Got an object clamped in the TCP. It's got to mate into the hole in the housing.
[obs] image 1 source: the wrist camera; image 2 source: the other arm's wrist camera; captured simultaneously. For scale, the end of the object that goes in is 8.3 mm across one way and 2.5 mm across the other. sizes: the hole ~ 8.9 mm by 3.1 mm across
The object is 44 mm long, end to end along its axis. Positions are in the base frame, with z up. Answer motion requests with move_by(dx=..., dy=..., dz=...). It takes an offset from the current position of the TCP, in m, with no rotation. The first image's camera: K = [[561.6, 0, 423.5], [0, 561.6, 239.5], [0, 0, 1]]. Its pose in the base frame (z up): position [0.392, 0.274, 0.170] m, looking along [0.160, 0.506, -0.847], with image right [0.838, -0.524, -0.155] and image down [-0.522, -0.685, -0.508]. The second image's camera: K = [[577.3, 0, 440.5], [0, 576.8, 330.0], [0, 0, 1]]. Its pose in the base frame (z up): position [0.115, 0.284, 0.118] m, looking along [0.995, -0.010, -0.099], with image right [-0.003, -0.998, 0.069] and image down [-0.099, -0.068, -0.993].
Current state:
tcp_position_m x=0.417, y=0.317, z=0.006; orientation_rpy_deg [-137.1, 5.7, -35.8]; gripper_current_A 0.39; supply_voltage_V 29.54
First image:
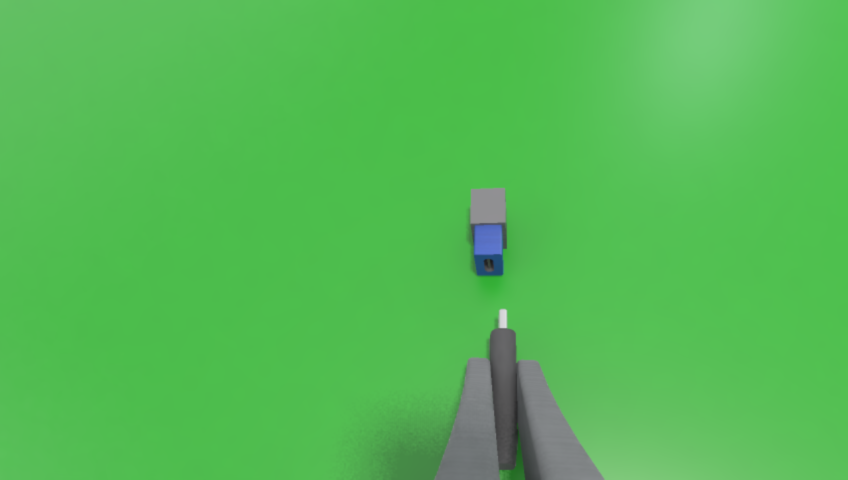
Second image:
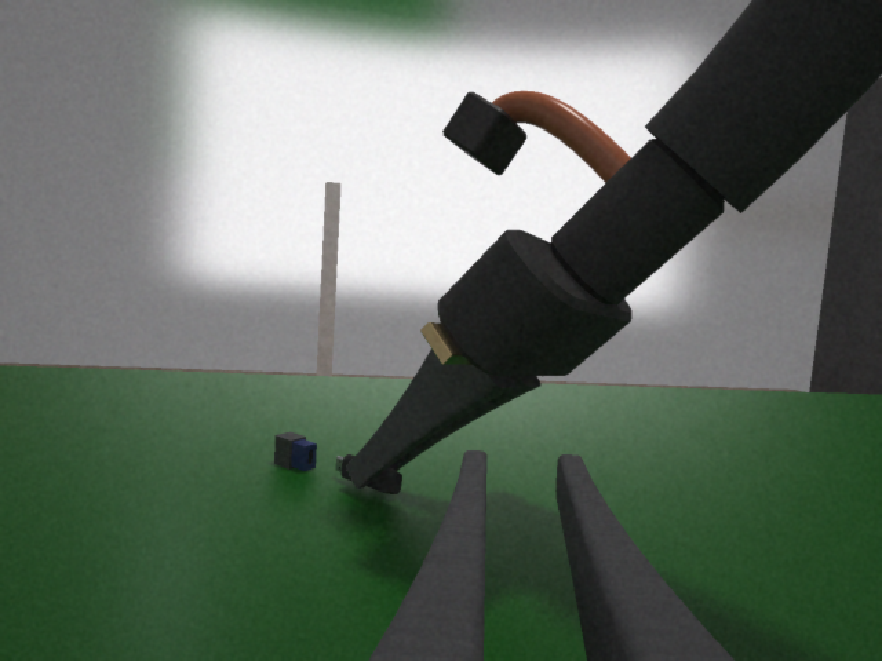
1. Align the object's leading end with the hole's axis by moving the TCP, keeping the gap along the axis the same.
move_by(dx=-0.003, dy=0.002, dz=0.000)
